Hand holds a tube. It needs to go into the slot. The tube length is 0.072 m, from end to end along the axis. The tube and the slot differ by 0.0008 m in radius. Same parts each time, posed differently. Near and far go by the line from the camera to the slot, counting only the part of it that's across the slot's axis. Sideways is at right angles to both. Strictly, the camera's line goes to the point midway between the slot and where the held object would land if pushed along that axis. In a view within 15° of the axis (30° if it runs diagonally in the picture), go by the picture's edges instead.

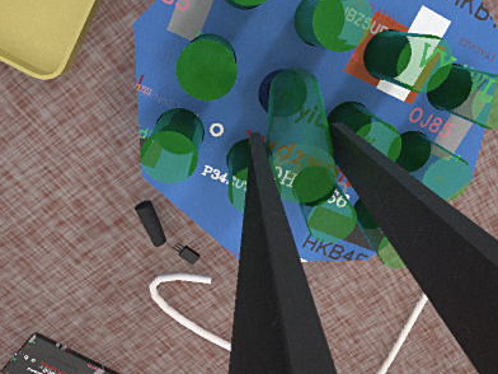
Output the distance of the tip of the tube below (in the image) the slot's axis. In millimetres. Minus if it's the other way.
-4.6

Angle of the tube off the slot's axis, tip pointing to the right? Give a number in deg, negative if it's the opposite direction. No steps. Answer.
8

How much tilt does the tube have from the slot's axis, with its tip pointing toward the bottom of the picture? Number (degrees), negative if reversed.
-13
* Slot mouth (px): [282, 93]

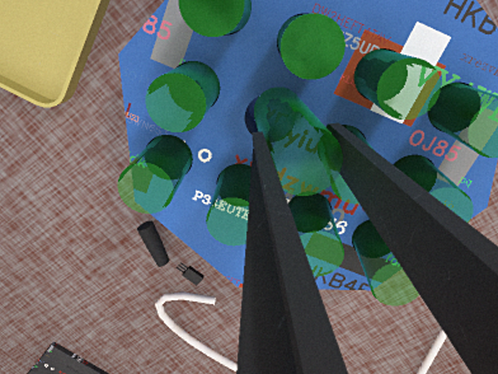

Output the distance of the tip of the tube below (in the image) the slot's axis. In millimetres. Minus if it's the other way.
-4.9

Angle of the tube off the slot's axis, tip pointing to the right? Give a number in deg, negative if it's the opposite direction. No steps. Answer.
-7

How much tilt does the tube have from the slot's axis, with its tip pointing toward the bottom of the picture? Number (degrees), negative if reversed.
-1
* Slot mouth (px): [269, 118]

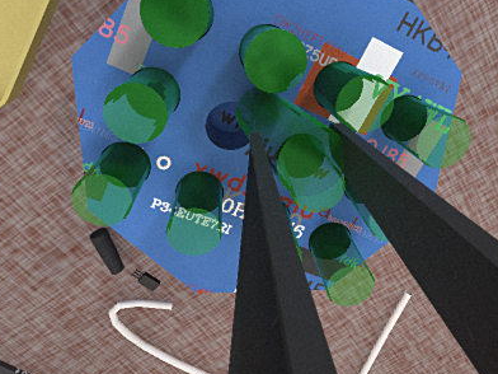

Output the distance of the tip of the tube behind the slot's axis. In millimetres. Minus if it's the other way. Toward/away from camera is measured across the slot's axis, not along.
-6.8

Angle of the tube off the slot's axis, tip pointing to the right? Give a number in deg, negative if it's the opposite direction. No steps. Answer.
-10

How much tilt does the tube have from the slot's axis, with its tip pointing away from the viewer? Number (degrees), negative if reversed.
-2
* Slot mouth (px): [230, 126]

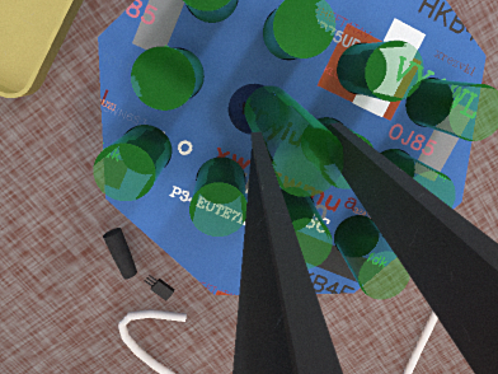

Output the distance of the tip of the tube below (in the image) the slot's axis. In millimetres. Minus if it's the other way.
-0.3

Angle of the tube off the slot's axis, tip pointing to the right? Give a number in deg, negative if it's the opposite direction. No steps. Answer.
-6

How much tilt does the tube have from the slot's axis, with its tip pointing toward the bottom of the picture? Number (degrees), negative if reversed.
-7
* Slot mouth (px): [253, 109]

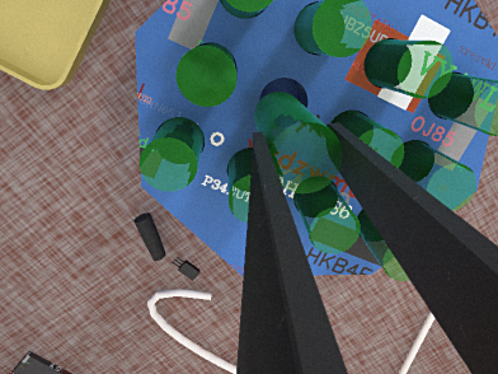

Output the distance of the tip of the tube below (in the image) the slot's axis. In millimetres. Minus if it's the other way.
5.4

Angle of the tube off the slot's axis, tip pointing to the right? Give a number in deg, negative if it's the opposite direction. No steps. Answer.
0

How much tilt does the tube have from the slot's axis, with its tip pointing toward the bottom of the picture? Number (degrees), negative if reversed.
0
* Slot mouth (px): [283, 102]

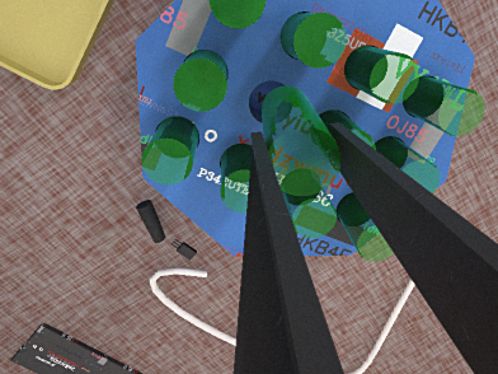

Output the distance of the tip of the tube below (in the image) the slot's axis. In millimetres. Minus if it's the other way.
-3.5

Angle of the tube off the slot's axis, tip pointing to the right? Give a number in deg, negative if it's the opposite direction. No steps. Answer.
4

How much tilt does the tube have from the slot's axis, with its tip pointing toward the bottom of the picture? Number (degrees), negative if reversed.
-1
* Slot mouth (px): [271, 103]

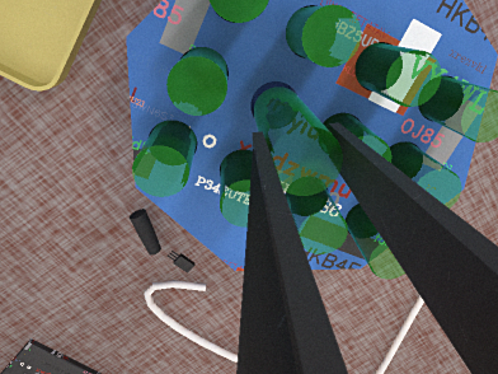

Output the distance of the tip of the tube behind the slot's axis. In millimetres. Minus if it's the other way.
0.0

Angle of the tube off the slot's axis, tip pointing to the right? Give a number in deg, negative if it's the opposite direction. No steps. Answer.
0

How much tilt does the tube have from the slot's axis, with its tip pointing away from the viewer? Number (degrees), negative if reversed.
0
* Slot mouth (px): [275, 105]

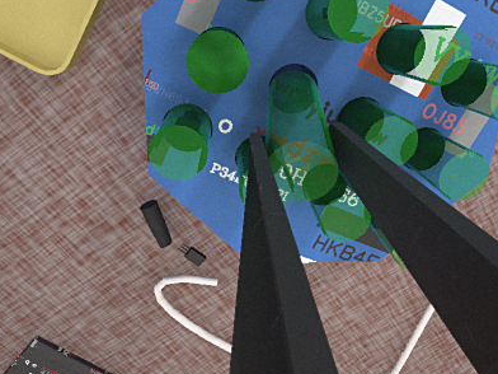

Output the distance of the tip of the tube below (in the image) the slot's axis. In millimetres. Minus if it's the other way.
0.8

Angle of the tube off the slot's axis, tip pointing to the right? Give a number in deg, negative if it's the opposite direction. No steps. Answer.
7

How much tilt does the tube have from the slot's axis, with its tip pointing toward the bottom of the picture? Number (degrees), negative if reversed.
-12
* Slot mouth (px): [293, 89]
